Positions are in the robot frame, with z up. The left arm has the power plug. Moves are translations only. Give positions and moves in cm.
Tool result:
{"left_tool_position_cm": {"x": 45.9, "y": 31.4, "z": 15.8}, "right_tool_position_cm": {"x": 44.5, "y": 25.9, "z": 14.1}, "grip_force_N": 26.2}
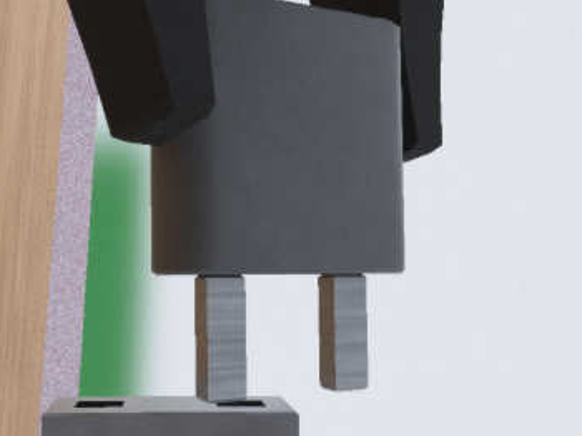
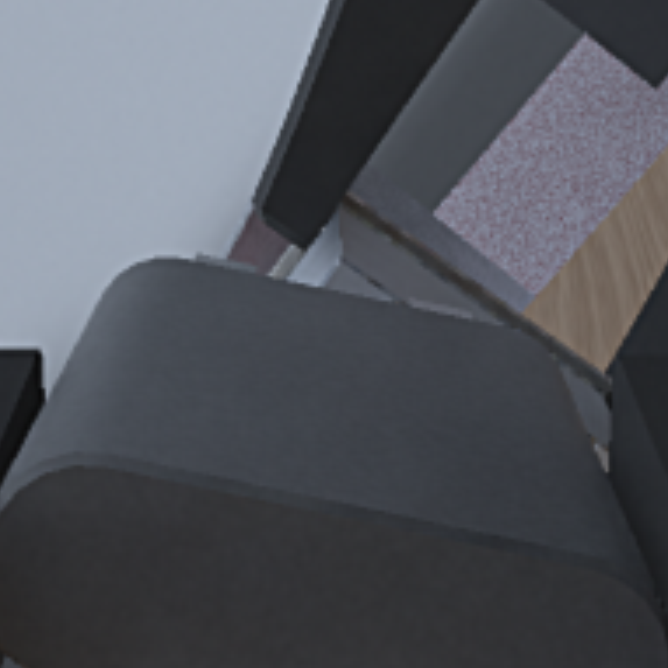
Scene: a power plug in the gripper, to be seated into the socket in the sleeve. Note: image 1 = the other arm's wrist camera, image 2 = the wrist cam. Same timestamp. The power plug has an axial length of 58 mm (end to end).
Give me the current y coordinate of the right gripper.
25.9 cm
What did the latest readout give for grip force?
26.2 N
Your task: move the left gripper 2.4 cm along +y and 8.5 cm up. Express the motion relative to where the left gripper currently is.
{"x": 0.0, "y": 2.4, "z": 8.5}
